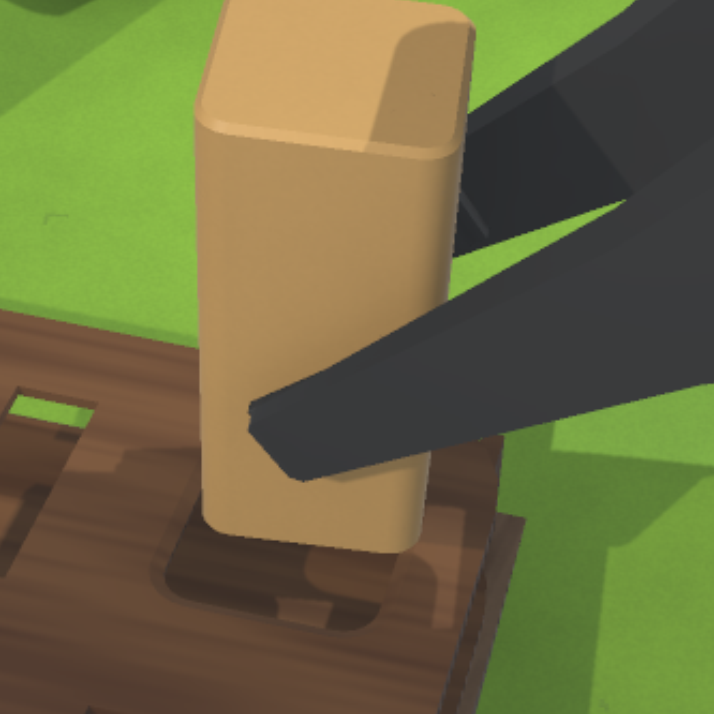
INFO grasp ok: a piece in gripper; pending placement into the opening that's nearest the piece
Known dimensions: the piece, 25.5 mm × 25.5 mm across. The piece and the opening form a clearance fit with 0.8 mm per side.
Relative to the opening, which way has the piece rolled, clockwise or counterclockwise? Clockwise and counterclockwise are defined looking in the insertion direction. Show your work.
Across its tip, its midline runs from x=221, y=457 to x=420, y=482
Matched to the opening, that would run from x=225, y=448 to x=418, y=491
So it's rolled about 8° counterclockwise
Answer: counterclockwise
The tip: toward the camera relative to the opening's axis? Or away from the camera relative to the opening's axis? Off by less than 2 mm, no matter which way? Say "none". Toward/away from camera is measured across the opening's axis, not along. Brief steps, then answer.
Tip at x=321, y=469, opening at x=292, y=534
Gap along the axis ≈ 14.5 mm
Pushed straight in, it lands at x=319, y=554
Its miss has a component of 19.0 px toward the camera
Scale that way ≈ 5.66 px/mm
Offset = 19.0 / 5.66 = 3.4 mm
Answer: toward
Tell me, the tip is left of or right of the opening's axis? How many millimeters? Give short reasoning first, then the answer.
Tip at x=321, y=469, opening at x=292, y=534
Gap along the axis ≈ 14.5 mm
Pushed straight in, it lands at x=319, y=554
Its miss has a component of 28.1 px right
Scale that way ≈ 8.0 px/mm
Offset = 28.1 / 8.0 = 3.5 mm
Answer: 3.5 mm right
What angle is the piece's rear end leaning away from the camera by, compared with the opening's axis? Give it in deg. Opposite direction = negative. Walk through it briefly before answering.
If it were straight, the piece would be seen about 47° from end-on
It's seen about 44° from end-on
Its rear end leans 47 - 44 = 3° toward the camera, so its tip points away from the camera
Answer: -3
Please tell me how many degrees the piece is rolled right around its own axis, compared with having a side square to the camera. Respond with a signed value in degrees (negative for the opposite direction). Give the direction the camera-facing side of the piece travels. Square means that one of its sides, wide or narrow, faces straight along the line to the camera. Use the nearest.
-5
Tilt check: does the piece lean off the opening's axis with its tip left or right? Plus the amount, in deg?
1° left
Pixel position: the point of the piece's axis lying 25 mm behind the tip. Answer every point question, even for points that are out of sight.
x=328, y=312
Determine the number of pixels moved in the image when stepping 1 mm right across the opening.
8.0
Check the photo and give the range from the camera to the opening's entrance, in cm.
24.8 cm
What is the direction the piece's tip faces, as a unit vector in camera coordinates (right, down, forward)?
[-0.12, 0.64, 0.76]
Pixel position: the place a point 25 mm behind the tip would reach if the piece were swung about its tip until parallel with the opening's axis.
x=325, y=304
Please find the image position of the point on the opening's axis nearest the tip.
x=292, y=450
